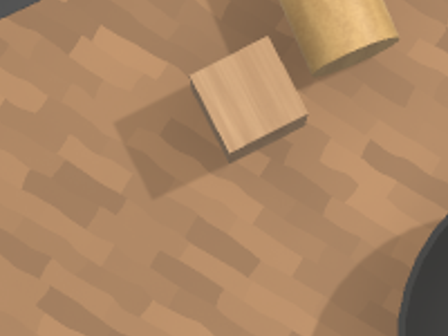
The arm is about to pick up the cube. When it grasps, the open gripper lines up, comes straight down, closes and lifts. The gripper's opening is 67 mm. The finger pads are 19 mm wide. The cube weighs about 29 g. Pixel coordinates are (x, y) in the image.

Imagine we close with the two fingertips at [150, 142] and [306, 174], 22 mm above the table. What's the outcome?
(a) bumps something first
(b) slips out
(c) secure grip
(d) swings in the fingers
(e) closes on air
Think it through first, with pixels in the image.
Way in: clear.
The fingers overlap it by 15 mm from their tips.
They meet a corner or a slope.
That's too steep for friction to hold.
Answer: b
